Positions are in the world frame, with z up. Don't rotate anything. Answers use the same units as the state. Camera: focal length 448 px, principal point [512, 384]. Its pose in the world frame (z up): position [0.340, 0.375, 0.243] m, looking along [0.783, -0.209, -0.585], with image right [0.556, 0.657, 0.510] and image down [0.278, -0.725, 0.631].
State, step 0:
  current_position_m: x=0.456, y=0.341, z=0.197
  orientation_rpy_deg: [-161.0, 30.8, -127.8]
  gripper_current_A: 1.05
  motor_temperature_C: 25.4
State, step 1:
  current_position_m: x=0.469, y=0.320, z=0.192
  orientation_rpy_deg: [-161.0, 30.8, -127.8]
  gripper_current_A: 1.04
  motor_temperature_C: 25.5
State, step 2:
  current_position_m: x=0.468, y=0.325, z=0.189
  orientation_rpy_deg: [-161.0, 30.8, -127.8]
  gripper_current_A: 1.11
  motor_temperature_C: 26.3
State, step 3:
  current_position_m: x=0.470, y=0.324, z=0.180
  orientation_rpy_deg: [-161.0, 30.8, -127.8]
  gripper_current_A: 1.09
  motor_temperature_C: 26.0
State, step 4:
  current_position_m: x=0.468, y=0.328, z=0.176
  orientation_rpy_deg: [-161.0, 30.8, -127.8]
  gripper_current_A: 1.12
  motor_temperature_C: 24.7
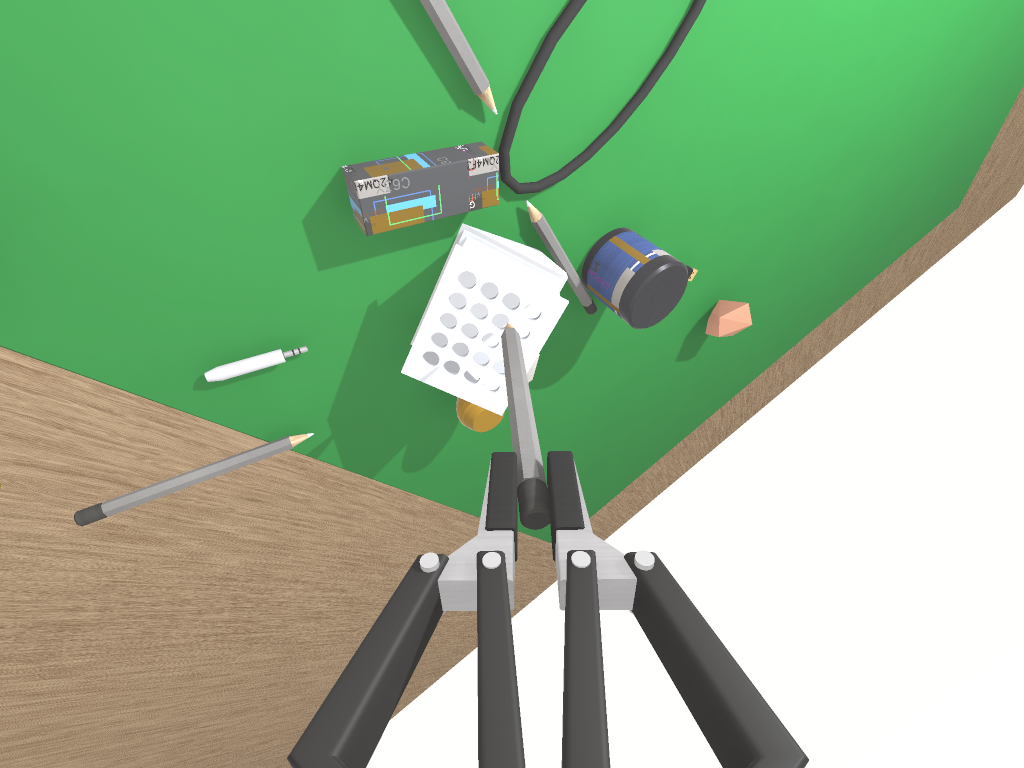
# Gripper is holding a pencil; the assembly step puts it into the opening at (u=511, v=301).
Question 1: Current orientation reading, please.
[-161.0, 30.8, -127.8]

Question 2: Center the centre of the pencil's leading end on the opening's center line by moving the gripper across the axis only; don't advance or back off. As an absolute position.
x=0.464, y=0.334, z=0.175
